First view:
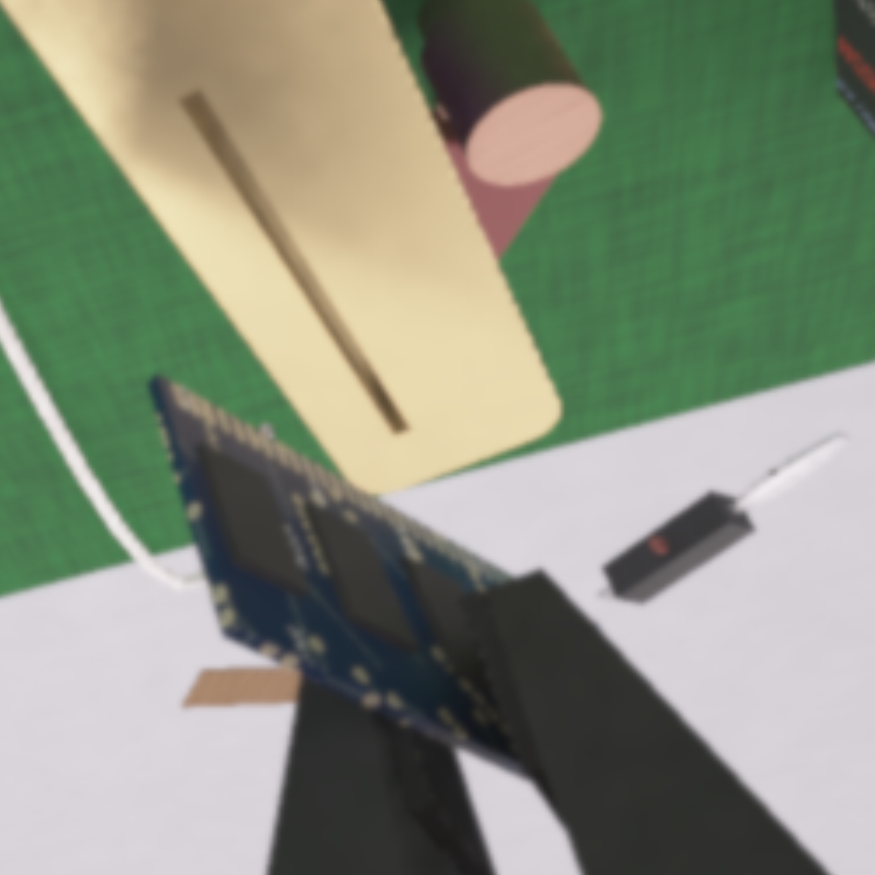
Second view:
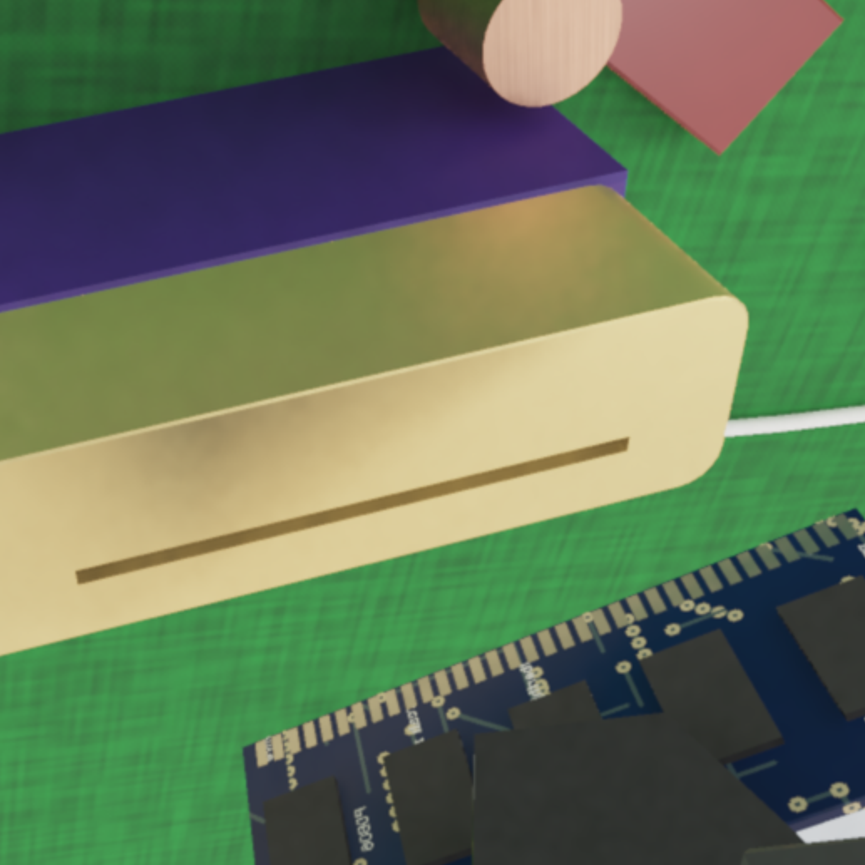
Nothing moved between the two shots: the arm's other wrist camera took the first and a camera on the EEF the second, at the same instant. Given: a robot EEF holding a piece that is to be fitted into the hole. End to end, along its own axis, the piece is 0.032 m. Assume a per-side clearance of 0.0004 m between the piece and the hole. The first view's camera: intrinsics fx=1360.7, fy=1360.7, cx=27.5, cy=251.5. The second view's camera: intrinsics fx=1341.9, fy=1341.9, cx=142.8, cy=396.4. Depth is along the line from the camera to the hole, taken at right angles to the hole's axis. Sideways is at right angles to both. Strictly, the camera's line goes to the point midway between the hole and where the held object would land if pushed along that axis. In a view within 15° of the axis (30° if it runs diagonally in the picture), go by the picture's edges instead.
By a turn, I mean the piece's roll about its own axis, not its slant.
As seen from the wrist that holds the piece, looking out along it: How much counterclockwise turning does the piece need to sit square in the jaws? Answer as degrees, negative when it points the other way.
-21
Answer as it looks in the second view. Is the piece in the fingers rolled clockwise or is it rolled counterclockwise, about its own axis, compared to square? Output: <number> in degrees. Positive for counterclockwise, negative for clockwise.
21
